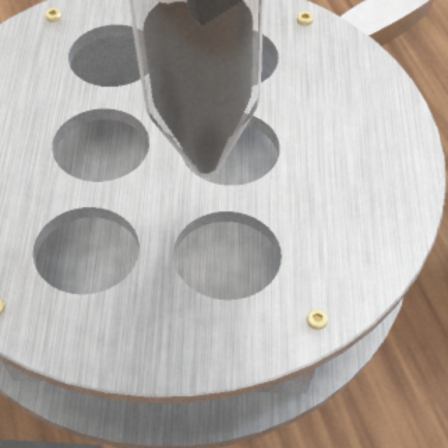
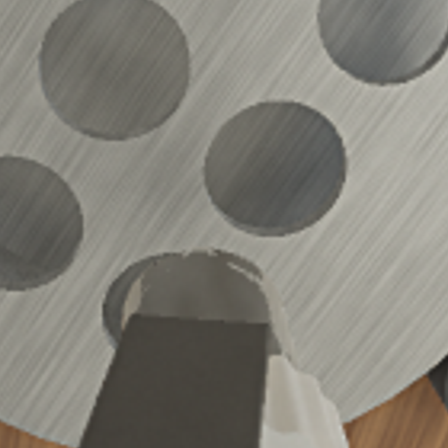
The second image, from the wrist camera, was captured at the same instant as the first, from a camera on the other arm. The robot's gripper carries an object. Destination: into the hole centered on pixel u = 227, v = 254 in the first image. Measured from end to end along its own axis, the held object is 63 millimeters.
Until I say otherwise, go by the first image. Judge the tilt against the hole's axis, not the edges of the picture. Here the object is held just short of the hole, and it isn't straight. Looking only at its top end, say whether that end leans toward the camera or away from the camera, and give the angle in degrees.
Toward the camera, 1.6°
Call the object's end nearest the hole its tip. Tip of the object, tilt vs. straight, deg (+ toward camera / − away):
-1.6°
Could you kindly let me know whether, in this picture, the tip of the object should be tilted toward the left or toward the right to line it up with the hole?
The tip should be tilted toward the left.
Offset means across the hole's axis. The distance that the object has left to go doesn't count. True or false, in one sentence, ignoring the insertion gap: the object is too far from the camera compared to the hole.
True, it is too far from the camera.
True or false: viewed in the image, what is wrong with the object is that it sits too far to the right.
False
